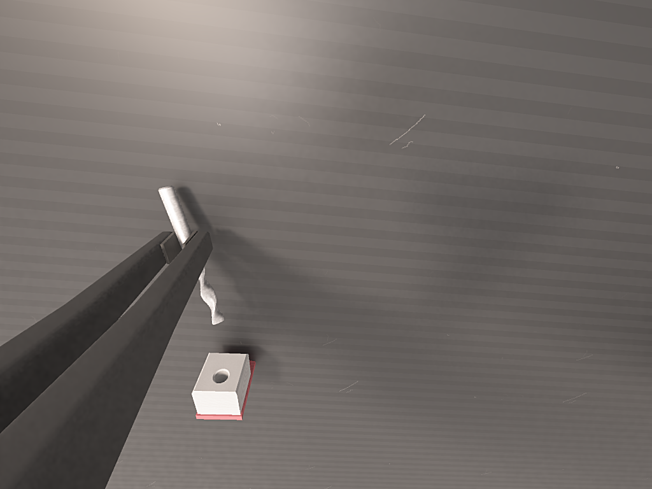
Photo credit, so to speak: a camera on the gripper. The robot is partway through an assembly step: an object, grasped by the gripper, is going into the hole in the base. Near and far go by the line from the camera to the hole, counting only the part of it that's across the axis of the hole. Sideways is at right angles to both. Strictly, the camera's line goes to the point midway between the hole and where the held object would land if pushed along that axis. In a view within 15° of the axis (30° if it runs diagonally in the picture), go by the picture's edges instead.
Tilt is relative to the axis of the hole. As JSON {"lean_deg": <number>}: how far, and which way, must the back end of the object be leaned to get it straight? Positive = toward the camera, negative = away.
{"lean_deg": 18}
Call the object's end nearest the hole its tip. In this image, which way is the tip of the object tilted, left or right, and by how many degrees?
Right, 9 degrees
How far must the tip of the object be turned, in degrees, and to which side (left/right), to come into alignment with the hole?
9 degrees, left
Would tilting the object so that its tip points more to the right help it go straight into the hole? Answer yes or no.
no
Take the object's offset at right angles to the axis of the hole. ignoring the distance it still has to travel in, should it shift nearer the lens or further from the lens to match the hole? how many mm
nearer the lens, 2.4 mm
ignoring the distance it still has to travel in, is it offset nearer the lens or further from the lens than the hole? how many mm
further from the lens, 2.4 mm
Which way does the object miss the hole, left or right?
right
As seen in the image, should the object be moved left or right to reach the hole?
Left
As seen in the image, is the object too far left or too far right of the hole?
Too far right
